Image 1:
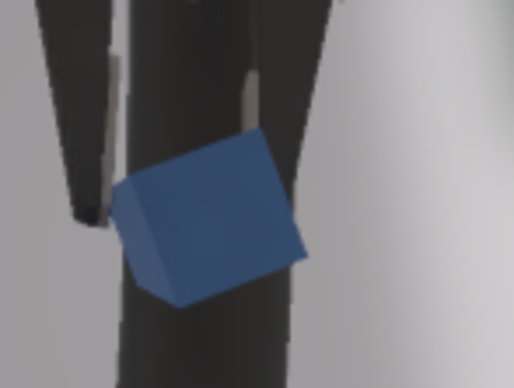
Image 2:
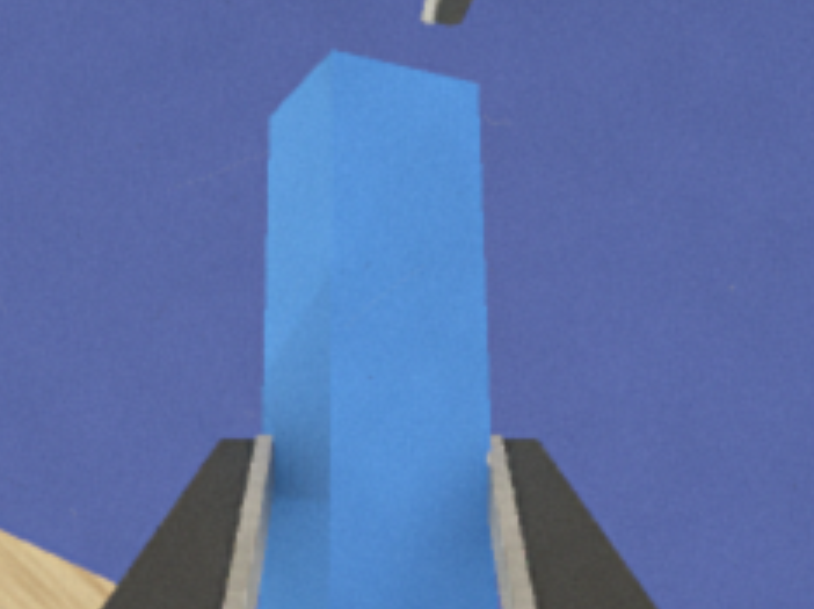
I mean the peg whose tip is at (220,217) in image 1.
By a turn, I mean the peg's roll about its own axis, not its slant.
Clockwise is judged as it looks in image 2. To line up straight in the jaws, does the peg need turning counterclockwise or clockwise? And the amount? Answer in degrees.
Counterclockwise, 26 degrees
